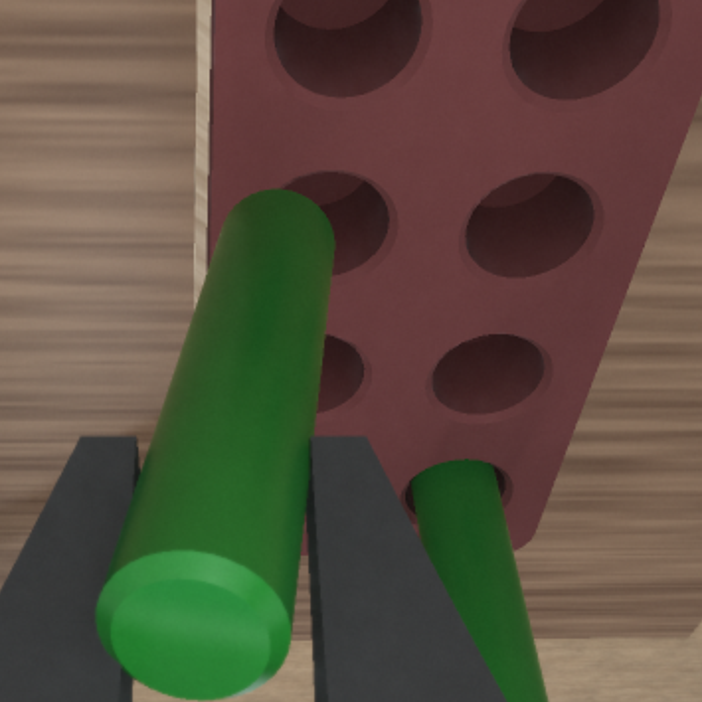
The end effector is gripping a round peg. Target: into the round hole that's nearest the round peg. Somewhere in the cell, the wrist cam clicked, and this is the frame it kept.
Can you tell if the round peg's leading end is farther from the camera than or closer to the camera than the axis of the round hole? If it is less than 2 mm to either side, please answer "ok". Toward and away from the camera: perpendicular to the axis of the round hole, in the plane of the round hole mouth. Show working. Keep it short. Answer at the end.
Tip at (277, 240), round hole at (325, 231)
Gap along the axis ≈ 11.6 mm
Pushed straight in, it lands at (274, 202)
Its miss has a component of 35.7 px closer to the camera
Scale that way ≈ 4.32 px/mm
Offset = 35.7 / 4.32 = 8.3 mm
Answer: Closer
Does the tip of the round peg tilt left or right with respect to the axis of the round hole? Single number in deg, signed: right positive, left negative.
6
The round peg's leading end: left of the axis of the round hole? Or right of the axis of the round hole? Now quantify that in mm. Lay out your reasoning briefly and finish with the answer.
Tip at (277, 240), round hole at (325, 231)
Gap along the axis ≈ 11.6 mm
Pushed straight in, it lands at (274, 202)
Its miss has a component of 47.8 px left
Scale that way ≈ 5.29 px/mm
Offset = 47.8 / 5.29 = 9.0 mm
Answer: Left, 9.0 mm
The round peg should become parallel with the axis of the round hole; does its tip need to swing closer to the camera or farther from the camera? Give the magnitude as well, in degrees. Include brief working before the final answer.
Tip at (277, 240)
50 mm back along its center line: (248, 372)
If it were straight, that would be at (295, 444)
The difference has a component of 65.7 px closer to the camera
At about 4.68 px/mm, that's 65.7 / 4.68 = 14.0 mm
Its back end leans asin(14.0 / 50) = 16° that way, so its tip points farther from the camera
Answer: Closer, 16°
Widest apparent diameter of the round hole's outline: 129 px
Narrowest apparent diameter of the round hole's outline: 103 px
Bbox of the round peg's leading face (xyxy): [232, 196, 324, 283]
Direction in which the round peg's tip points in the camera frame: [0.12, -0.56, 0.82]
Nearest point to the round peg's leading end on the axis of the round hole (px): (331, 270)
